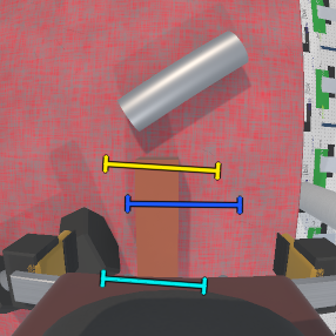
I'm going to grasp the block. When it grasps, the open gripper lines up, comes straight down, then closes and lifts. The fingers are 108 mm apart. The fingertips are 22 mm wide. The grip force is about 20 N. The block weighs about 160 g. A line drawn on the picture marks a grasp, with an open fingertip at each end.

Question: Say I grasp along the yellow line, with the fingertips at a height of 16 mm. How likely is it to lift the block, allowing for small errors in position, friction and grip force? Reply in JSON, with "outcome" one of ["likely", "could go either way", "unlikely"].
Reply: {"outcome": "likely"}
